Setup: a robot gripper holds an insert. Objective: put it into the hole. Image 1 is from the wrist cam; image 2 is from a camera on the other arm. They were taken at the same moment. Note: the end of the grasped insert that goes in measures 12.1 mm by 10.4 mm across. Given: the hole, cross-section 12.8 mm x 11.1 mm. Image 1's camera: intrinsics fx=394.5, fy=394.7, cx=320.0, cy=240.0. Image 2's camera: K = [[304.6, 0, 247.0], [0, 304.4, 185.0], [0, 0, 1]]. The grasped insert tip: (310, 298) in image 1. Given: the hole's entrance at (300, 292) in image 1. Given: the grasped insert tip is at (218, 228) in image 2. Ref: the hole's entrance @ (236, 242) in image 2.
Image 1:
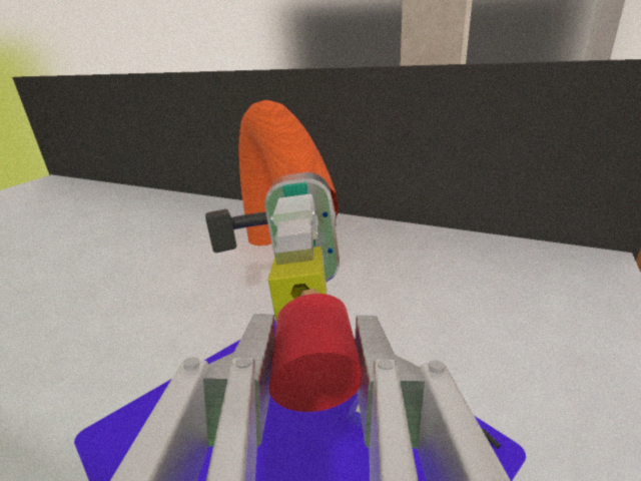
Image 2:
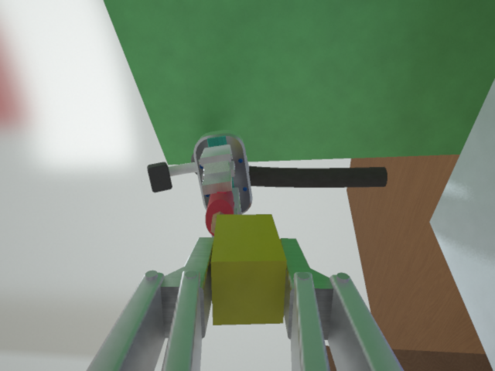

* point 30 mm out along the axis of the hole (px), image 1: (298, 316)
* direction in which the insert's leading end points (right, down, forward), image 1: [-0.05, -0.28, 0.96]
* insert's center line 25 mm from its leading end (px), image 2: (219, 216)
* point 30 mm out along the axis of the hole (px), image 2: (235, 221)
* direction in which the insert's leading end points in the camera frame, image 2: [0.05, 0.25, -0.97]
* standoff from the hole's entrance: 36.6 mm
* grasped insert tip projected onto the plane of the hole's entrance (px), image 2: (215, 255)
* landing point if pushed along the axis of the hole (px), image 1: (312, 271)
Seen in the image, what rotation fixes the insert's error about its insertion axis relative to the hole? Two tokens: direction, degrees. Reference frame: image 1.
clockwise 4
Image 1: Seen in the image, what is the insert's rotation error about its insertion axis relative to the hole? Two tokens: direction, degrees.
anticlockwise 4
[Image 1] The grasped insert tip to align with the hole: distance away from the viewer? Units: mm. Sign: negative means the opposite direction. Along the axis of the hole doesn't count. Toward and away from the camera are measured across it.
13.5
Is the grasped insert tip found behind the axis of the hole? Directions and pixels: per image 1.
no
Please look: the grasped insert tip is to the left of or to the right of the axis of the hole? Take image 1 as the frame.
right
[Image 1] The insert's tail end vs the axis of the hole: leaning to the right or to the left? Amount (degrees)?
right, 2°
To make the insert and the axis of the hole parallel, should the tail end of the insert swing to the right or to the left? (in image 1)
left
